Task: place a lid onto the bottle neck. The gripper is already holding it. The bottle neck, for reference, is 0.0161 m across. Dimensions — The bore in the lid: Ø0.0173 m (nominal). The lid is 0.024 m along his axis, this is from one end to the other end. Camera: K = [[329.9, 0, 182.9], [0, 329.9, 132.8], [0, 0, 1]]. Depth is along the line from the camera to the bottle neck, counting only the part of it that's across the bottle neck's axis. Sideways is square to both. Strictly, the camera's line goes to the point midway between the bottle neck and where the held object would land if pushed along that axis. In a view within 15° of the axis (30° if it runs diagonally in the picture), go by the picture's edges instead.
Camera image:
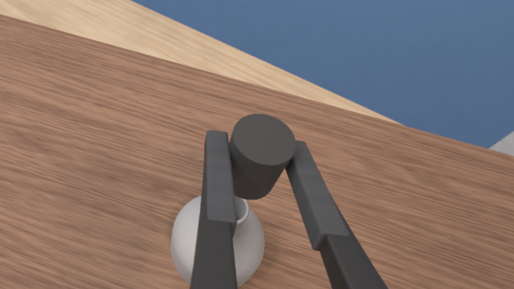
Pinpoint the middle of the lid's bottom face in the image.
(246, 175)
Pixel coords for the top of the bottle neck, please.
(231, 207)
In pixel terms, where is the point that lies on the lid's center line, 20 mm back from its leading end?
(260, 145)
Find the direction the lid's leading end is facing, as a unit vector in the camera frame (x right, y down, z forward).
[-0.08, 0.60, 0.80]
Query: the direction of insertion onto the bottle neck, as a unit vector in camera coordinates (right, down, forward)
[-0.08, 0.60, 0.80]
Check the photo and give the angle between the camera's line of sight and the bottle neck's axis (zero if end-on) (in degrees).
27 degrees
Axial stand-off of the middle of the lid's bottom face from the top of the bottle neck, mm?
30.7 mm
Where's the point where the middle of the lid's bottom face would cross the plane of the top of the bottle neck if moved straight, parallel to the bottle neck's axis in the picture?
(231, 209)
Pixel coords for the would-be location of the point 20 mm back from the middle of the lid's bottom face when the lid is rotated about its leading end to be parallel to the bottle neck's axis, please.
(260, 145)
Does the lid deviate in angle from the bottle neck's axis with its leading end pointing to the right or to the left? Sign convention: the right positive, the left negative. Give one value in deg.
0
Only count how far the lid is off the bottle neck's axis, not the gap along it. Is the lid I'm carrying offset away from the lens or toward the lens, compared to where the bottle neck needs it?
It's offset toward the lens.
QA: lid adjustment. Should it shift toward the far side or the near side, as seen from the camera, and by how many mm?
Far side, 1.1 mm
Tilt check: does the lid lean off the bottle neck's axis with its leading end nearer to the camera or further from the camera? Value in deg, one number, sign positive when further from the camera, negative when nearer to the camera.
0
